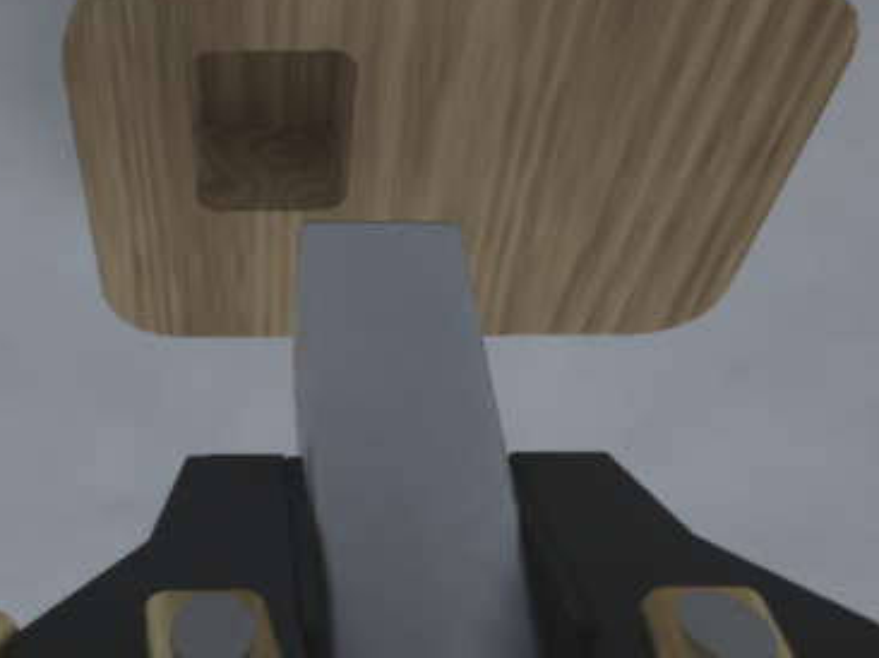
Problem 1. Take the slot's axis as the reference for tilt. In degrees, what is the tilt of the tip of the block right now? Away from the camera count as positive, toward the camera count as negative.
-10°
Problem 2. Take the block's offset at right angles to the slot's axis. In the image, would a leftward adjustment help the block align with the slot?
Yes
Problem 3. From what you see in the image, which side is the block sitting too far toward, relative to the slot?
The right
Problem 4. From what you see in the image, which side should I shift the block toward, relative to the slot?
The left
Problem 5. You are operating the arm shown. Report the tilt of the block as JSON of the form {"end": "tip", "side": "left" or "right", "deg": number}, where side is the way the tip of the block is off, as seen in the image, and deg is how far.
{"end": "tip", "side": "right", "deg": 2}
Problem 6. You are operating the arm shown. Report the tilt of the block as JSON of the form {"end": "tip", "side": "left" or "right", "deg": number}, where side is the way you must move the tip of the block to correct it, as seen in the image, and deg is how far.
{"end": "tip", "side": "left", "deg": 2}
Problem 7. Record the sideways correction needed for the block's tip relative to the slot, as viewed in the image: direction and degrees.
Left, 2°
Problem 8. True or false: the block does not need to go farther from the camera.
True
